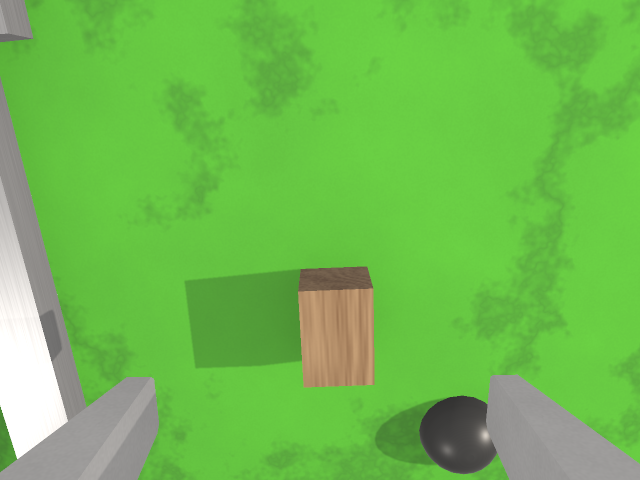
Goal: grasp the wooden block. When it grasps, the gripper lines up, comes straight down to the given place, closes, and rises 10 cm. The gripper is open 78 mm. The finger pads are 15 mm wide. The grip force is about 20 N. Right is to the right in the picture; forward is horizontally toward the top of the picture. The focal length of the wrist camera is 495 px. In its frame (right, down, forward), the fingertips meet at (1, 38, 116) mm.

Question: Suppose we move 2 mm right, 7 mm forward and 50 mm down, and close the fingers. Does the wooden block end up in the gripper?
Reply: No

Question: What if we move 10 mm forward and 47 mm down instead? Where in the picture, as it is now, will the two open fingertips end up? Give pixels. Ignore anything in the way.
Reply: (200, 288) and (443, 287)

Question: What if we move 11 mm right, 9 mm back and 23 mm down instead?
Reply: (223, 381) and (498, 379)
